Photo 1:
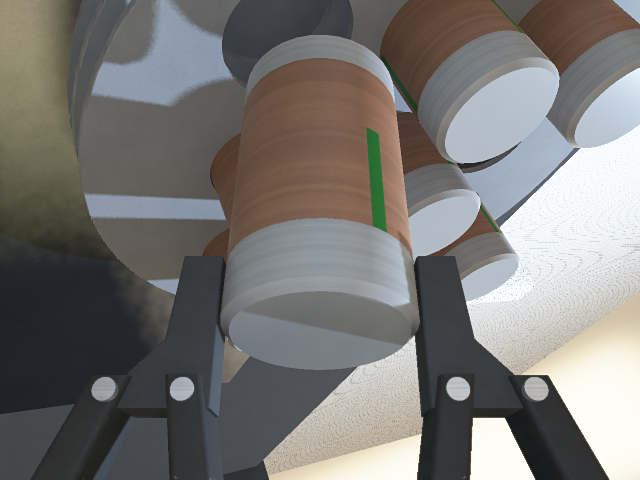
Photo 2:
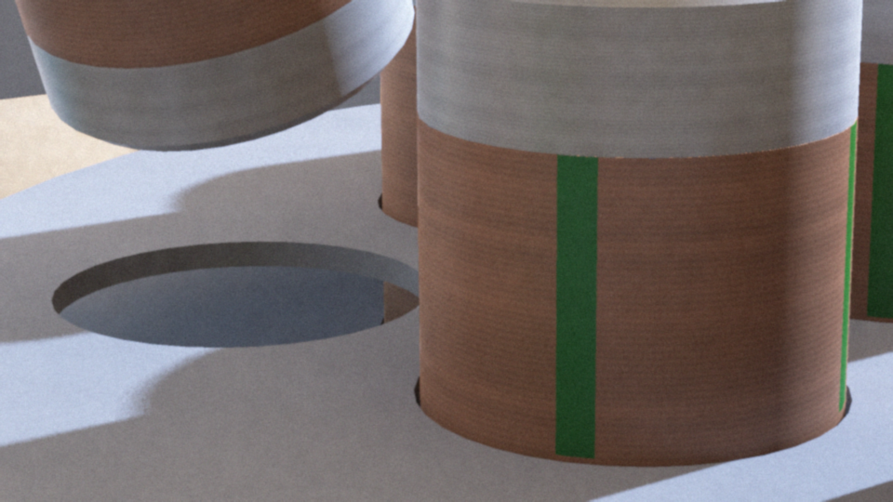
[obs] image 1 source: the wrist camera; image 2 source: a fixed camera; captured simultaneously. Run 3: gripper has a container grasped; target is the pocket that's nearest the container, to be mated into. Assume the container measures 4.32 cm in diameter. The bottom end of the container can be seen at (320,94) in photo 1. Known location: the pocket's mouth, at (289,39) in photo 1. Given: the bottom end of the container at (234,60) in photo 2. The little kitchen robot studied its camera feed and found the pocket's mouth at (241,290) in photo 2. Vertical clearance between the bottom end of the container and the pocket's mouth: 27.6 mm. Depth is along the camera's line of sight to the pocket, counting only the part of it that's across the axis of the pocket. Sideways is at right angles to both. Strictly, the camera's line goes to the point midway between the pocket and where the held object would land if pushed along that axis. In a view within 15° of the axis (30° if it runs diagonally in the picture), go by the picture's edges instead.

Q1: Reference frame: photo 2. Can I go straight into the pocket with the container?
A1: Not yet. Swing the container's rear end 12° right and 17° farther from the camera, pivoting on its leading end. Then guide it straight in.
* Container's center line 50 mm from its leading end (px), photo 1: (320,231)
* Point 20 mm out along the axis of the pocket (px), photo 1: (310,78)
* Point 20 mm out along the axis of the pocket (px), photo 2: (235,125)
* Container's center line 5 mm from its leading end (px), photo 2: (223,22)
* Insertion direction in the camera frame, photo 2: [0.01, 0.96, 0.27]
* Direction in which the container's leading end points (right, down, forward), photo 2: [0.19, 0.82, 0.54]
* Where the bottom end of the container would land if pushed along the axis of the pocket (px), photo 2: (242,290)
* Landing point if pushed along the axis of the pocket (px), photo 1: (289,39)
